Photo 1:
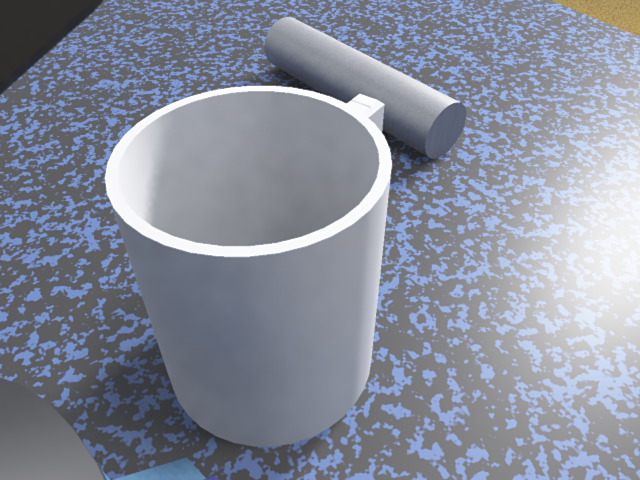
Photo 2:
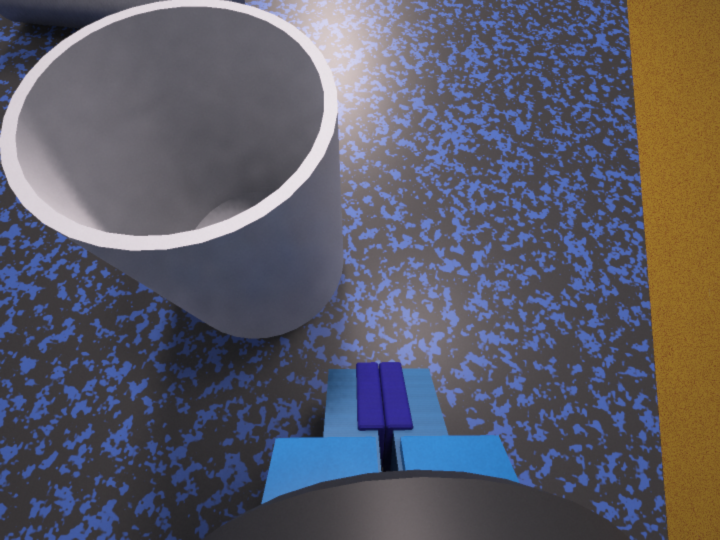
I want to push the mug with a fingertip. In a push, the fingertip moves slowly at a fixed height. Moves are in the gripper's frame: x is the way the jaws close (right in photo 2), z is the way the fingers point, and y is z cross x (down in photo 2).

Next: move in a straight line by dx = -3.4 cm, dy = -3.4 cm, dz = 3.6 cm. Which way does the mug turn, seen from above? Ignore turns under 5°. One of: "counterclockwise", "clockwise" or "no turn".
no turn
